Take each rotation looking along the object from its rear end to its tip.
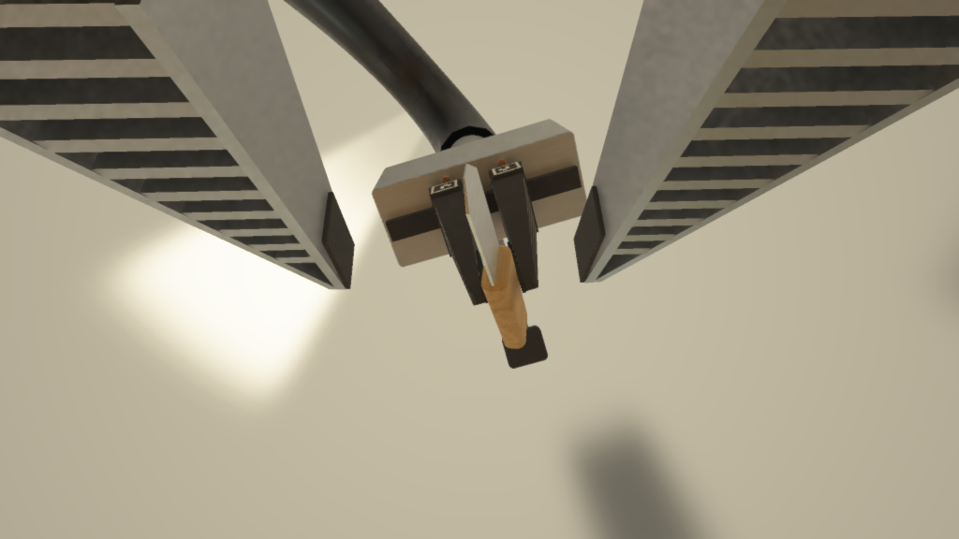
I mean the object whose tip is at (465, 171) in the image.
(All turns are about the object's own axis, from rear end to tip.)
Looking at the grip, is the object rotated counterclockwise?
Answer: Yes

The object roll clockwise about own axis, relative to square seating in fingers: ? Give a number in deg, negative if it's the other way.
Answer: -18.4
